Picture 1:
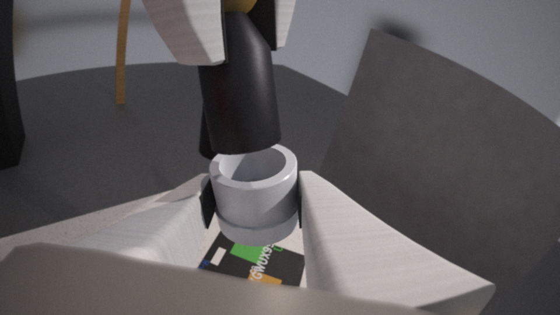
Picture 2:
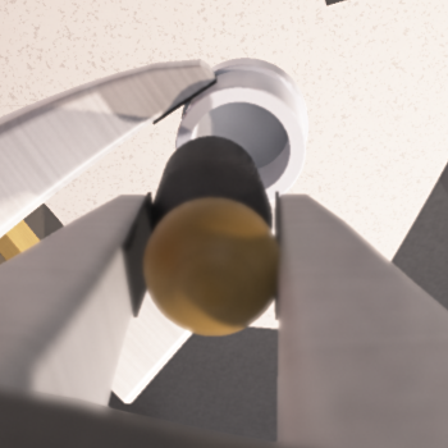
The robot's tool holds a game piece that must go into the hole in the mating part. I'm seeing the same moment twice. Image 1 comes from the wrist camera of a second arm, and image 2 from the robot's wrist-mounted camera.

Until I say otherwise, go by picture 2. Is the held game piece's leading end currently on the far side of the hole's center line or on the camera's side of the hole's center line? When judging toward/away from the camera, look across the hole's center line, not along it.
Far side

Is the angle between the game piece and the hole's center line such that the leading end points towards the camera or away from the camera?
Away

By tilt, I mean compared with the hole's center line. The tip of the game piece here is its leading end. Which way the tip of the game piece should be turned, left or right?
It should be turned to the right.

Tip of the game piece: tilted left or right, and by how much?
Left by 5°
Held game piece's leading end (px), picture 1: (246, 143)
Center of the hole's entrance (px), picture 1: (252, 161)
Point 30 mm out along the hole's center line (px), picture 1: (244, 82)
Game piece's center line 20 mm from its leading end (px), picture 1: (237, 81)
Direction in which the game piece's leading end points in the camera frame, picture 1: [0.11, 0.93, 0.34]
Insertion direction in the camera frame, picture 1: [0.03, 0.85, 0.52]
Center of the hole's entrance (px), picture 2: (240, 150)
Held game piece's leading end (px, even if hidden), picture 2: (210, 183)
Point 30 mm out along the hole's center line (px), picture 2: (230, 204)
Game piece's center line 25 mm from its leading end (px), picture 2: (211, 215)
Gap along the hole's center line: 12 mm
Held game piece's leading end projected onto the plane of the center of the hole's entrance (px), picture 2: (215, 164)
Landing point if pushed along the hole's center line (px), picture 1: (250, 173)
